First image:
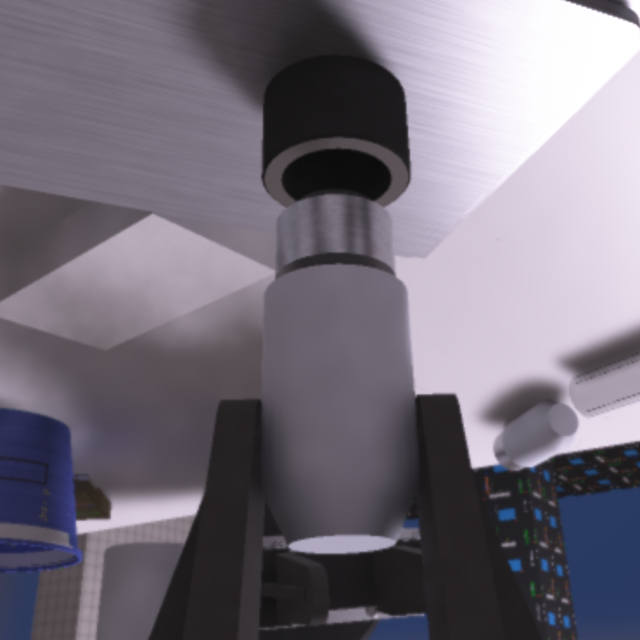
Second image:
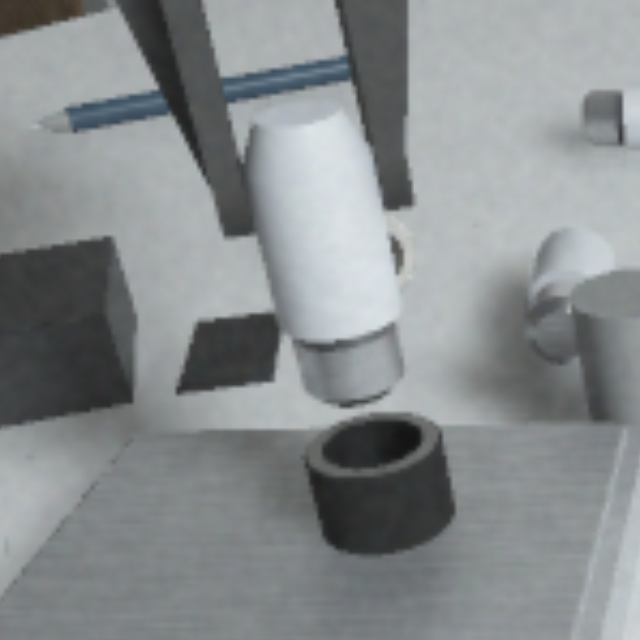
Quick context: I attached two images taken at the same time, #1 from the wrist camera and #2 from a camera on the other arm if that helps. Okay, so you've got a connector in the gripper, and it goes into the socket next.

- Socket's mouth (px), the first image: (336, 180)
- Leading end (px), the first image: (334, 211)
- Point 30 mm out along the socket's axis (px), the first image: (341, 362)
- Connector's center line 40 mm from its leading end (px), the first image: (340, 486)
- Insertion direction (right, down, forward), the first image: [-0.04, -0.89, 0.46]
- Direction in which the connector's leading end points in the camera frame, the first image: [-0.04, -0.89, 0.45]
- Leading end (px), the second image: (357, 390)
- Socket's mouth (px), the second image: (372, 443)
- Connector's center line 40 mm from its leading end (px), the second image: (306, 158)
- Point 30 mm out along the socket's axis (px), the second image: (336, 278)
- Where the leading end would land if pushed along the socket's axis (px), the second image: (366, 432)
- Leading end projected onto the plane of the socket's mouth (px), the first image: (333, 164)
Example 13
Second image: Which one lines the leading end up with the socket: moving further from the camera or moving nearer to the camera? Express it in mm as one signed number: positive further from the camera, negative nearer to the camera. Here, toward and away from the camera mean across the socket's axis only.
-4
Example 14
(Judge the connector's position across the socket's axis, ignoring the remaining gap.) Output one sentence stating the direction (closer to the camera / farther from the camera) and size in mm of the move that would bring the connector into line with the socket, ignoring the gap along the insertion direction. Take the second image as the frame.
Move it 4 mm closer to the camera.
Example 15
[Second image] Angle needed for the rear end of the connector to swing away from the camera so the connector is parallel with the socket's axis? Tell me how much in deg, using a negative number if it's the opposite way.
0
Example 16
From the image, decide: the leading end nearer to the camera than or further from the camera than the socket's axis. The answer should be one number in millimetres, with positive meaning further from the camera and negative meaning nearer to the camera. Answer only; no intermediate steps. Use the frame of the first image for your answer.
-4
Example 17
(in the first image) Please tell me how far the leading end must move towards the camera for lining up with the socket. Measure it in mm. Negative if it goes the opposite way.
-4
